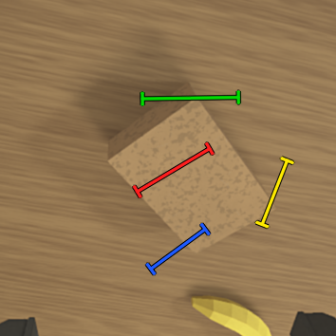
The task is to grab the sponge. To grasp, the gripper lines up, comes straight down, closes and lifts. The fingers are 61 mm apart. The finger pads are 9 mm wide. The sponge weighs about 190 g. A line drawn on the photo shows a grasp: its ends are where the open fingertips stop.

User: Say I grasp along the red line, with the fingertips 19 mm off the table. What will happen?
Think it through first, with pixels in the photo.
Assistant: Open fingertips: (137, 191) and (209, 148)
Way in: a finger hits the sponge at (211, 150).
Answer: A finger hits the sponge on the way in.
